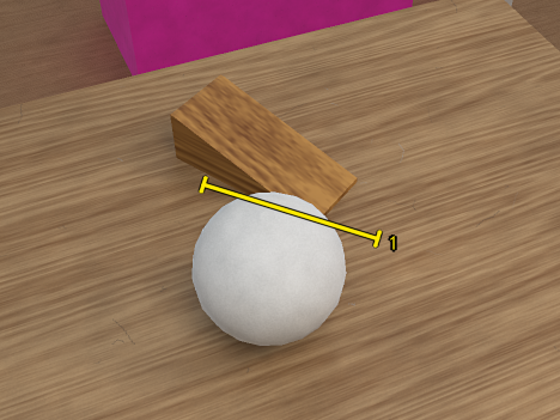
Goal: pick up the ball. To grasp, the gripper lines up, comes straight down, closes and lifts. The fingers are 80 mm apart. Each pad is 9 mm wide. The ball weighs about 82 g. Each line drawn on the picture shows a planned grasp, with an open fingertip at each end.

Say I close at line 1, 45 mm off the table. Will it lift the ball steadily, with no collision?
No.
